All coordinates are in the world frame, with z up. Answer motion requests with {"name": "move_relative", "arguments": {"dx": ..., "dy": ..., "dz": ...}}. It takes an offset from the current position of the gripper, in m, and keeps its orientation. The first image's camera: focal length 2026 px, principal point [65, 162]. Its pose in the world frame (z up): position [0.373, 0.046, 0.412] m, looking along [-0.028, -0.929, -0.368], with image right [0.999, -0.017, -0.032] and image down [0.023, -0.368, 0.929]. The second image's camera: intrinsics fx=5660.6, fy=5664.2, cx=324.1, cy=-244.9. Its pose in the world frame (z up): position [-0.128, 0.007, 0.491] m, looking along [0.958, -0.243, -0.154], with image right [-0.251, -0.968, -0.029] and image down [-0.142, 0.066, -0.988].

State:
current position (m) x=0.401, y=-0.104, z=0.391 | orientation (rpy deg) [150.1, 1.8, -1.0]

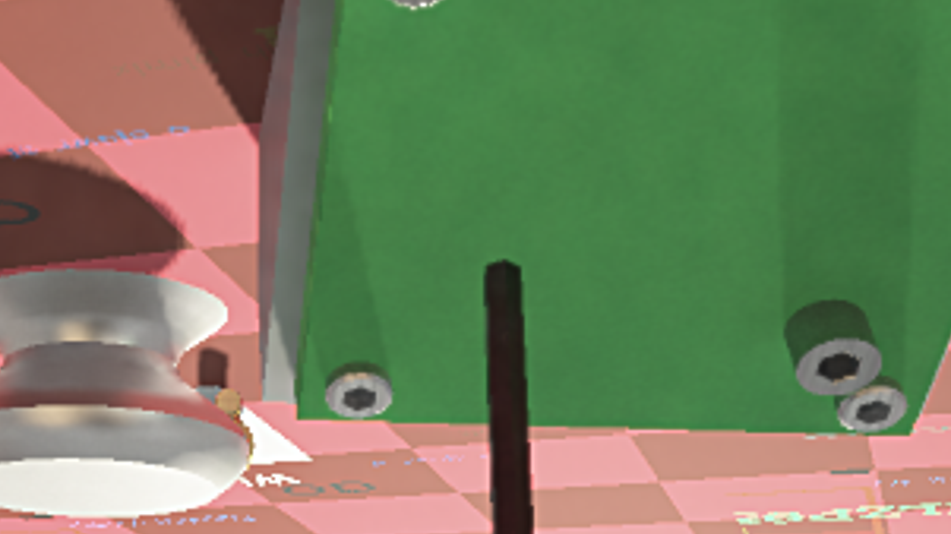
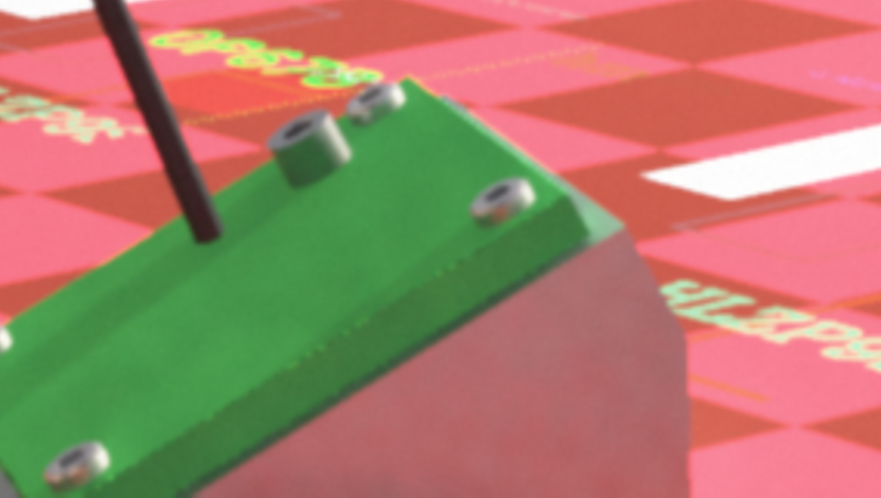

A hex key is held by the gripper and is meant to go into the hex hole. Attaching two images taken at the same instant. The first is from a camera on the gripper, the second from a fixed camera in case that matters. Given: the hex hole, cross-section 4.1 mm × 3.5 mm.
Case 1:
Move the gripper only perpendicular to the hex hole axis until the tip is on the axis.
{"name": "move_relative", "arguments": {"dx": 0.033, "dy": -0.015, "dz": 0.008}}
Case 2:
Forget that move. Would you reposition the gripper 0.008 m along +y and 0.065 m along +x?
{"name": "move_relative", "arguments": {"dx": 0.065, "dy": 0.008, "dz": 0.000}}
